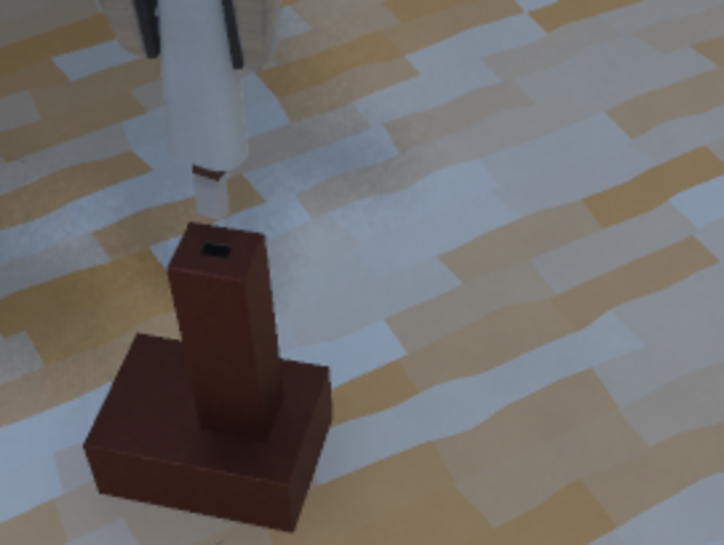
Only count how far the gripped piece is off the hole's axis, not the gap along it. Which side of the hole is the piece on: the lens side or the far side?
the lens side

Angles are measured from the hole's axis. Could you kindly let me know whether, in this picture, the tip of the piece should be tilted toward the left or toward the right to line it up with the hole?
The tip should be tilted toward the right.

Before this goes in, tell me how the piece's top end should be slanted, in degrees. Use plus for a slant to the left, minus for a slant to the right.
+4°

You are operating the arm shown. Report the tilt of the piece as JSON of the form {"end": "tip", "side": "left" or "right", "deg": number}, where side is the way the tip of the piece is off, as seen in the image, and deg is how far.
{"end": "tip", "side": "left", "deg": 4}

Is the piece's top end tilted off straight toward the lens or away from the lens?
Away from the lens, 4 degrees.

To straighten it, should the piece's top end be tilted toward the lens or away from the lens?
Toward the lens, 4 degrees.

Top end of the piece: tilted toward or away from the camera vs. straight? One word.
away
